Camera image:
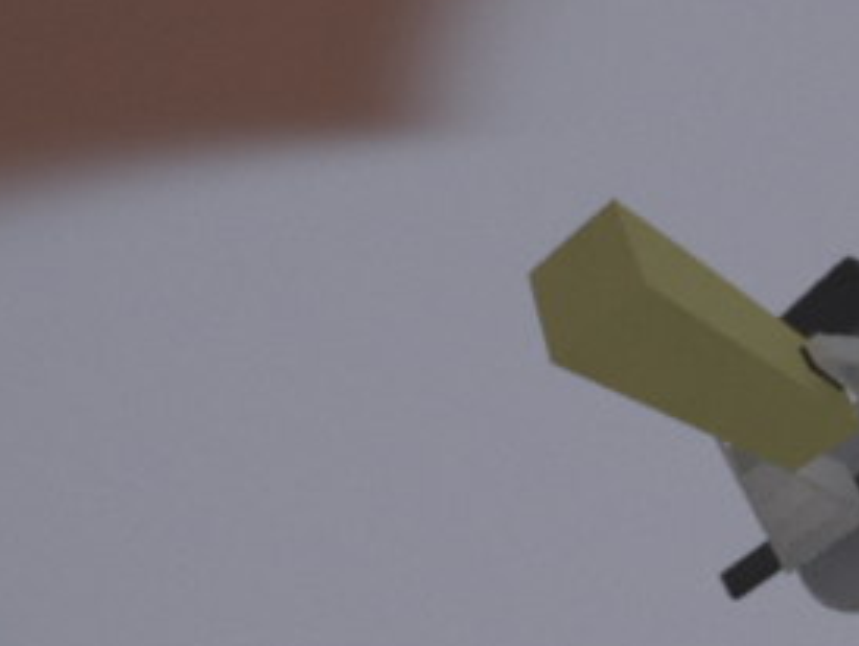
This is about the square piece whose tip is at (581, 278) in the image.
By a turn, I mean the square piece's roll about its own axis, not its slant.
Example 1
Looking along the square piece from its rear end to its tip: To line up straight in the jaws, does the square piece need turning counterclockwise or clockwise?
clockwise
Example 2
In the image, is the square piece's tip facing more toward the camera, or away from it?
toward
